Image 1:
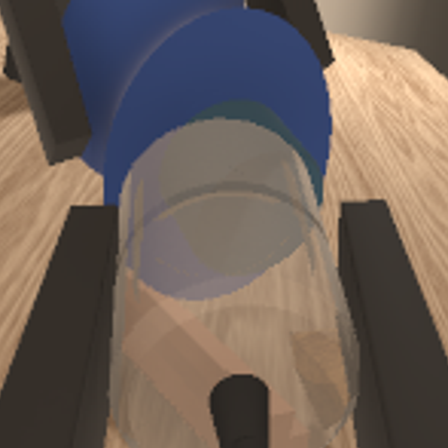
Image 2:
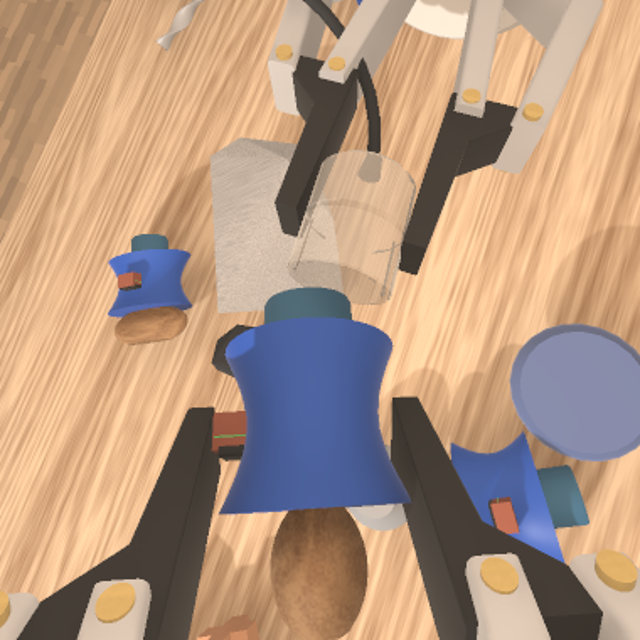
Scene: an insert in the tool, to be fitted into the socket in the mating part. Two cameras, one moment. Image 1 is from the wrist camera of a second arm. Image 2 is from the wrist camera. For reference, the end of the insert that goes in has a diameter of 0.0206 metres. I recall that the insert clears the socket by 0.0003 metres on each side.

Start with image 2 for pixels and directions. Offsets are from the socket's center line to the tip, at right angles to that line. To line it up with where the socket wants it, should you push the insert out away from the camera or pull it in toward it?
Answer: Pull in

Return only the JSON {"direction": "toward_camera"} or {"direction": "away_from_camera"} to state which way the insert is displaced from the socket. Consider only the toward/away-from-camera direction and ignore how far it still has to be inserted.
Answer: {"direction": "away_from_camera"}

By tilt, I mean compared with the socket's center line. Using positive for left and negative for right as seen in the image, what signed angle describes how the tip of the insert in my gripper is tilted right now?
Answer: 18°

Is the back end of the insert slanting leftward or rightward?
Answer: It slants rightward.

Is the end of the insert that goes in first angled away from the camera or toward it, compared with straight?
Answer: away

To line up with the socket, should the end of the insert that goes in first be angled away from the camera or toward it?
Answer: toward

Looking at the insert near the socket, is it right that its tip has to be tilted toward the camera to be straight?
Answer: Yes

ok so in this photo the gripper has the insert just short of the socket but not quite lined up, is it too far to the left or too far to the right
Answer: too far to the left

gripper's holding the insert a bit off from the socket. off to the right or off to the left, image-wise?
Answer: to the left
